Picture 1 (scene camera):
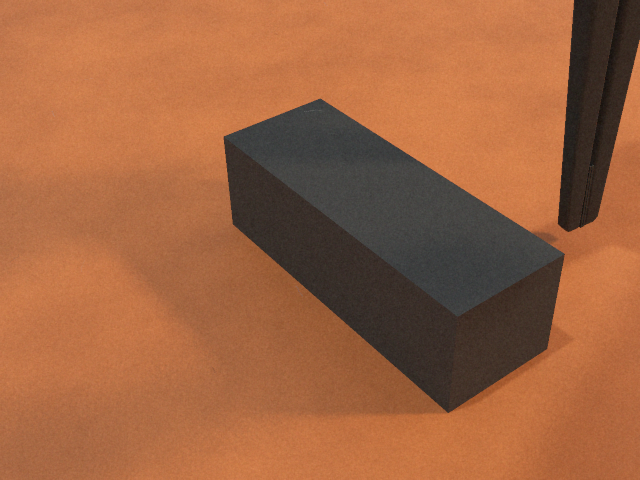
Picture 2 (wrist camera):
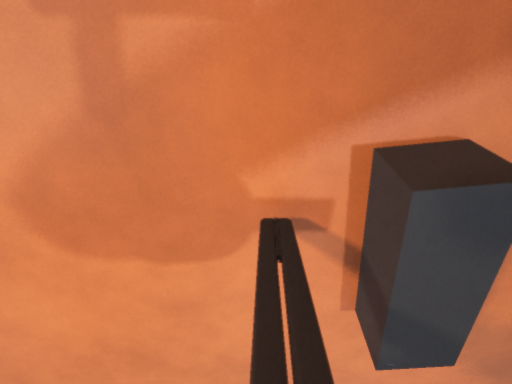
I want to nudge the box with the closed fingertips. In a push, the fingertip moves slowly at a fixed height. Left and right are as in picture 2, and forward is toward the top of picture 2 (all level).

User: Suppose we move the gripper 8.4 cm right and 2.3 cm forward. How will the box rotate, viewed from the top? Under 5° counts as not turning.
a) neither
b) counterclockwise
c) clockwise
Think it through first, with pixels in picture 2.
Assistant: The push goes from (275, 221) to (481, 175).
In picture 2, it goes mostly right.
The center of mass is at (417, 266). Projected to the push's height, it's at (407, 251).
The push's line passes above the center of mass.
Pushing right, above the center of mass, turns it clockwise.
Answer: c
